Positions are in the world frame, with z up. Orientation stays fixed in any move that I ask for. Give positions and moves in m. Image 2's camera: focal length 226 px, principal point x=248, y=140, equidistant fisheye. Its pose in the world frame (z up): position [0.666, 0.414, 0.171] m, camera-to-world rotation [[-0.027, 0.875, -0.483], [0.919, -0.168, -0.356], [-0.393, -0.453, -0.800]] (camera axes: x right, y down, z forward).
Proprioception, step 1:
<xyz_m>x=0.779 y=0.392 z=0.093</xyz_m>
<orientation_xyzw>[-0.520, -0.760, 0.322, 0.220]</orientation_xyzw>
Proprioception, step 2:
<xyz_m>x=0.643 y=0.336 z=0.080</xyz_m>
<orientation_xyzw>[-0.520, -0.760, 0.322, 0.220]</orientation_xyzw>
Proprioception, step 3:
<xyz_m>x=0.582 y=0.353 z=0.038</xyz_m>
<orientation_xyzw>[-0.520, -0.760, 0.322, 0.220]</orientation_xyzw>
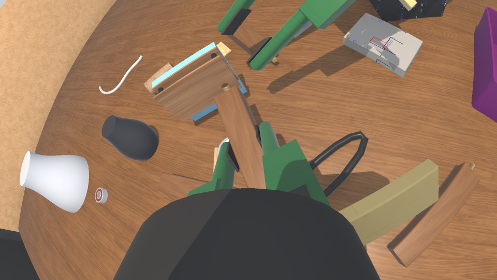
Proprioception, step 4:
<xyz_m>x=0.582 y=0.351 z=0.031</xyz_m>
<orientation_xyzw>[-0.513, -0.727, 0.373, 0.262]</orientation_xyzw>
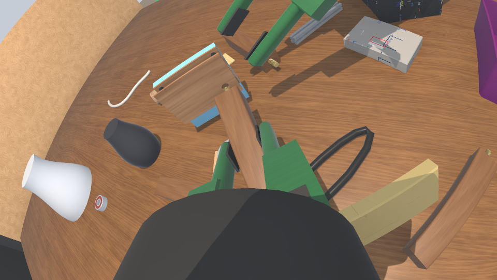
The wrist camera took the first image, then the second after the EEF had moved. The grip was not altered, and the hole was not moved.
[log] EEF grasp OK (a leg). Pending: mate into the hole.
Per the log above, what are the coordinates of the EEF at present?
x=0.582 y=0.351 z=0.031
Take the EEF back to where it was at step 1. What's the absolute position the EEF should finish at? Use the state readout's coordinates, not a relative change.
x=0.779 y=0.392 z=0.093
